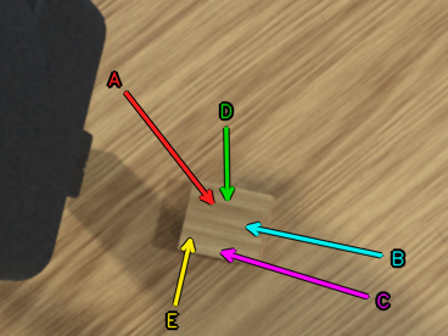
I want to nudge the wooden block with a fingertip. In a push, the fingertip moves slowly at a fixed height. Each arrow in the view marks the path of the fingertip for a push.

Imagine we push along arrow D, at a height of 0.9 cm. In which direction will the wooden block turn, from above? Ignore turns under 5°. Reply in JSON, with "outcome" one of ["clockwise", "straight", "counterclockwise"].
{"outcome": "straight"}
